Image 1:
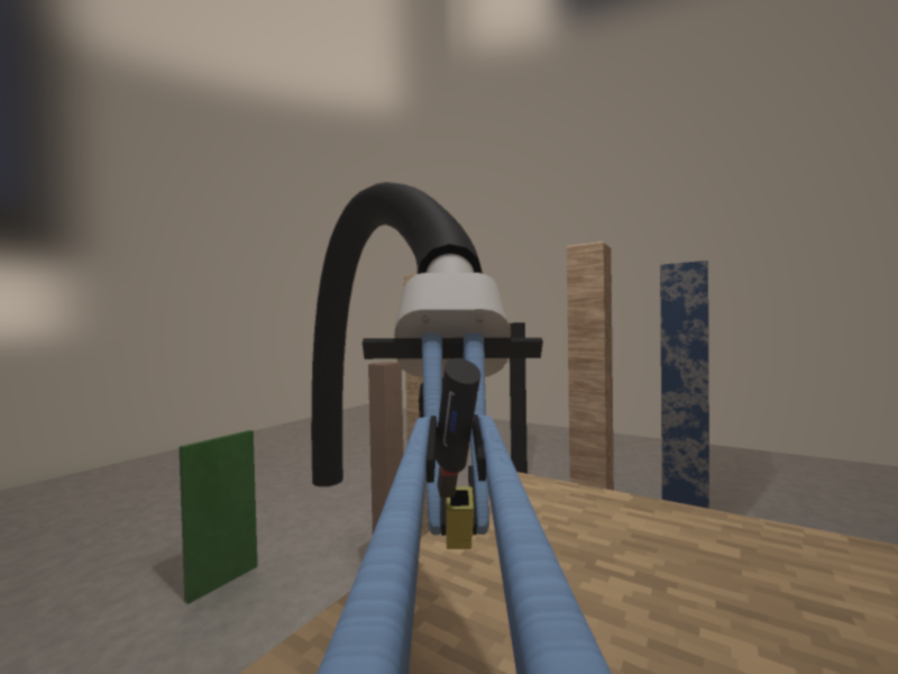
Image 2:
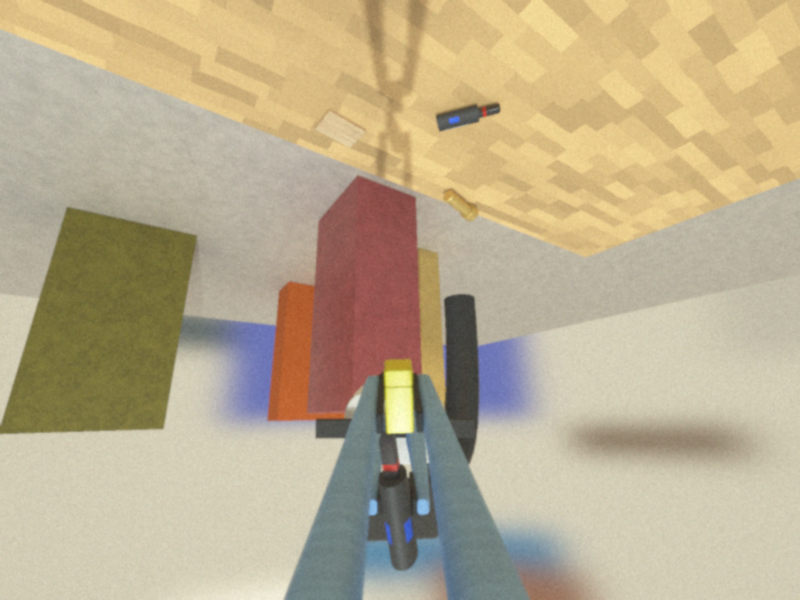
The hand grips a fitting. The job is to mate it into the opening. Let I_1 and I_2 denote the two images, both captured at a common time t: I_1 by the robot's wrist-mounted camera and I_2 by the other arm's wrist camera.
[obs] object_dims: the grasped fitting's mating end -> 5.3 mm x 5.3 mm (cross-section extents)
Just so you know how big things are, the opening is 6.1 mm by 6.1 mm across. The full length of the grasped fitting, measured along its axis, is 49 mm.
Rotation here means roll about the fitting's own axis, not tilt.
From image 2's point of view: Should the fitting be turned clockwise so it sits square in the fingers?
no
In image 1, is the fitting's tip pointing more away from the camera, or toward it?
away
